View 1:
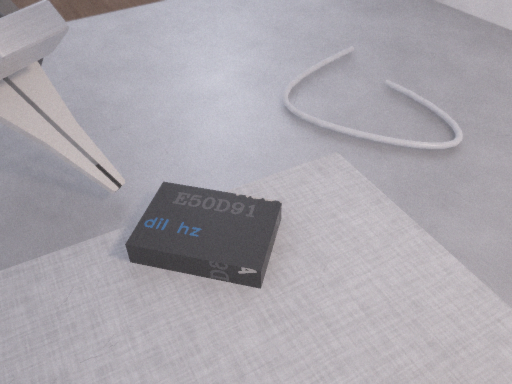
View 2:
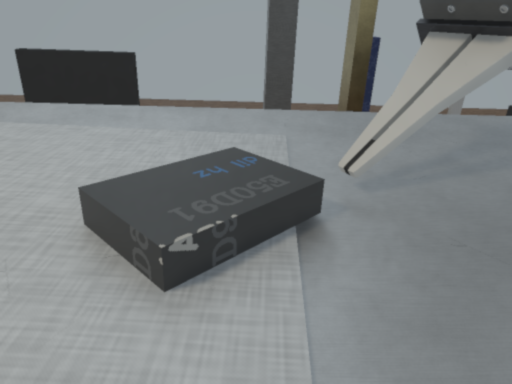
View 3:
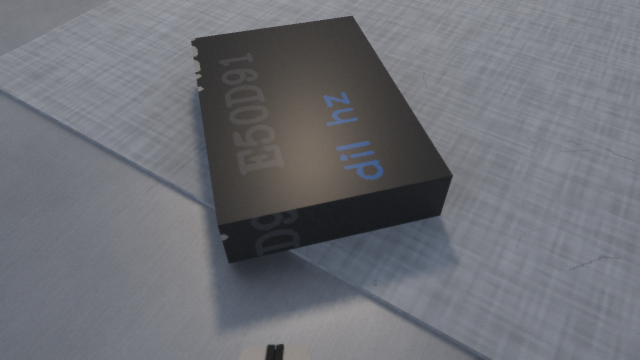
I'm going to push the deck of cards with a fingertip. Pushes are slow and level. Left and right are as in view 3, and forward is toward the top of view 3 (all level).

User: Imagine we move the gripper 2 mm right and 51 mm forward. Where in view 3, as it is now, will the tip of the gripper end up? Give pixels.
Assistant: (292, 191)

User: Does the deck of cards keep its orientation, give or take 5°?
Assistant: Yes
